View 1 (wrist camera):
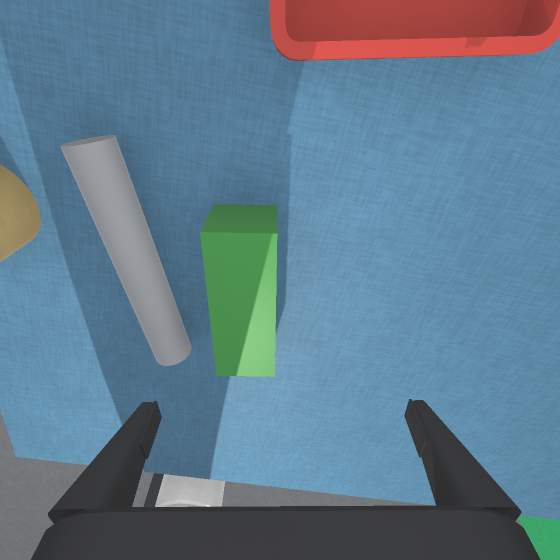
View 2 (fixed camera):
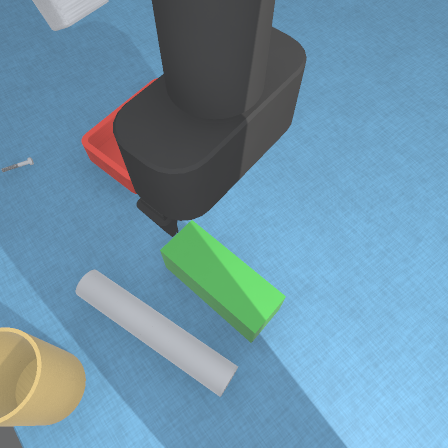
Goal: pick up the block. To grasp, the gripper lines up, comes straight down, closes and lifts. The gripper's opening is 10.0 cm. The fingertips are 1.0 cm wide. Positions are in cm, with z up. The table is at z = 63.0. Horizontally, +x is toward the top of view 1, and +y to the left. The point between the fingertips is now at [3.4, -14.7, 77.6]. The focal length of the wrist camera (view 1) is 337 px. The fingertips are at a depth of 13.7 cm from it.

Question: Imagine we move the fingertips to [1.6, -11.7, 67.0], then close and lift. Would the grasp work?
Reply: Yes

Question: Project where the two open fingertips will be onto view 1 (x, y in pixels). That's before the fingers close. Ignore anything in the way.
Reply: [167, 295] and [309, 294]

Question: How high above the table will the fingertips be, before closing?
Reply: 4.0 cm
